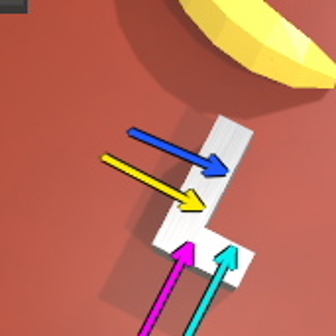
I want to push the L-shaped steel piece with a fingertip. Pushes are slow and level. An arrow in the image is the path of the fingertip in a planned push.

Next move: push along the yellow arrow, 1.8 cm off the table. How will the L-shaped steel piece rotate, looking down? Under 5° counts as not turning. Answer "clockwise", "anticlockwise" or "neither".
neither
